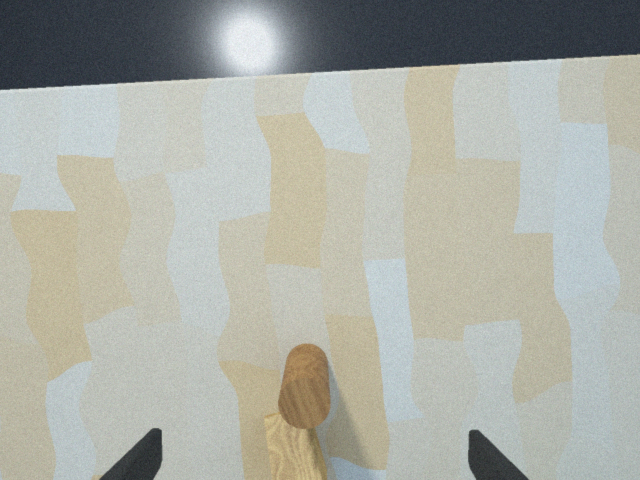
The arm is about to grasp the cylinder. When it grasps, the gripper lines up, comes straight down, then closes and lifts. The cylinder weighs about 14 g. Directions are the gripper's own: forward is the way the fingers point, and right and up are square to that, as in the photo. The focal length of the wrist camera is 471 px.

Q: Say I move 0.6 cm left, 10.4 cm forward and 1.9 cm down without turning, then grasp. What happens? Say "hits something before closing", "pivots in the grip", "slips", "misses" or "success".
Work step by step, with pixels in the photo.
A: Open fingertips: [217, 377] and [390, 378]
Their height above the table: 2.5 cm
Way in: clear.
The fingers overlap it by 2.8 cm from their tips.
Width at the pads: 2.3 cm
Once gripped, the pads press on it head-on.
Weight: about 14 g
Center of mass: [305, 381], 0.1 cm horizontally from the middle of where it's gripped
The pads can hold that.
Answer: success

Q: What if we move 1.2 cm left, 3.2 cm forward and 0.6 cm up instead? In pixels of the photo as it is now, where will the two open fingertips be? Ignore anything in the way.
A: [156, 383] and [405, 385]

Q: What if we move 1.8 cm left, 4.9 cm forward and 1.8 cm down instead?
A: [158, 425] and [382, 426]
